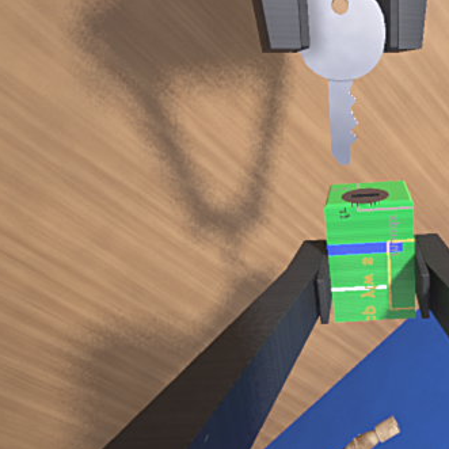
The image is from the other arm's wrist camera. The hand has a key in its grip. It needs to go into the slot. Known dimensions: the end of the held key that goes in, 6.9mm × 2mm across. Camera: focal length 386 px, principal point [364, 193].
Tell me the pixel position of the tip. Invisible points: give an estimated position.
[345, 164]

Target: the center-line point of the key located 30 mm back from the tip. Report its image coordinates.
[341, 41]

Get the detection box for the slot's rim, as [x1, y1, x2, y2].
[351, 193, 379, 197]

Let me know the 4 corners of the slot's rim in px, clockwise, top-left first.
[351, 194], [378, 193], [379, 196], [351, 197]

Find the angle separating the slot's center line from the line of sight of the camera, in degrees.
72°

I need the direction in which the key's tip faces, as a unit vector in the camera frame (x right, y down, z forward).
[0.02, 0.95, 0.31]

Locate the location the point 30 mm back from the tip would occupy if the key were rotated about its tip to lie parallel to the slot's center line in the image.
[336, 41]

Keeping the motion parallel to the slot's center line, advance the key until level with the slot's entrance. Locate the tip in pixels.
[347, 196]

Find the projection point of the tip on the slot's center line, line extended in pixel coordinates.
[363, 163]

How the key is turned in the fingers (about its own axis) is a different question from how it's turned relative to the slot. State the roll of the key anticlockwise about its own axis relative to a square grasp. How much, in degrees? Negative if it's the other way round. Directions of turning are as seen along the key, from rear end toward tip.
-21

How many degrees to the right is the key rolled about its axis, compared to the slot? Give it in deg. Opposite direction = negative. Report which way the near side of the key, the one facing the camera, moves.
+1

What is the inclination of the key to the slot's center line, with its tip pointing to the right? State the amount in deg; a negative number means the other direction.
-2

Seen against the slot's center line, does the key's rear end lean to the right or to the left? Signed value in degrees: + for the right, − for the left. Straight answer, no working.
+2
